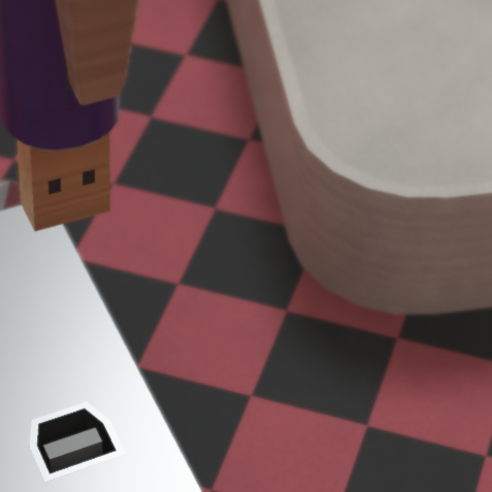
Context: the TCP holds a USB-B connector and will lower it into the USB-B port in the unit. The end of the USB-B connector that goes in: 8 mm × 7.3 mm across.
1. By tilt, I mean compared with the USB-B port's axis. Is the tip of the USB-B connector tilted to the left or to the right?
The tip is tilted to the left.

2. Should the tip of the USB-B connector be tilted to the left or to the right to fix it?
The tip should be tilted to the right.

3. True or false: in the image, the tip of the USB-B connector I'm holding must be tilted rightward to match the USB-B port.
True

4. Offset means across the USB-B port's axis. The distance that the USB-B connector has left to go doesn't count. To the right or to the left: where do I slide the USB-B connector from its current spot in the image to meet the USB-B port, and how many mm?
To the left, 0.9 mm

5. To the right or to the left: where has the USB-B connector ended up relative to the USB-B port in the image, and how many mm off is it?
To the right, 0.9 mm

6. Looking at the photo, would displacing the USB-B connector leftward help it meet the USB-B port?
Yes
